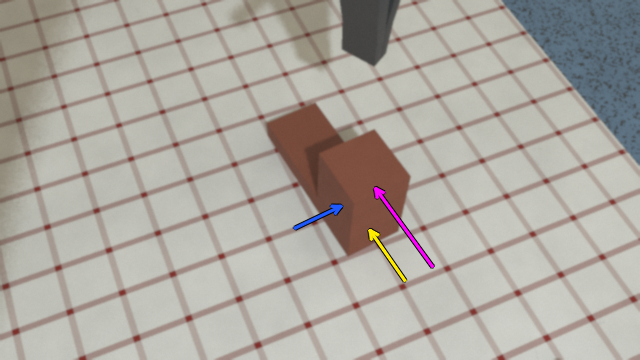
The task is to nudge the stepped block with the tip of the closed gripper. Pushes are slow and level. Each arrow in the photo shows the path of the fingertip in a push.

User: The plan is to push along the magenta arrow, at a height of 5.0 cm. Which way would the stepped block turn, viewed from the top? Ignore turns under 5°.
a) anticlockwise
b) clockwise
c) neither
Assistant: c
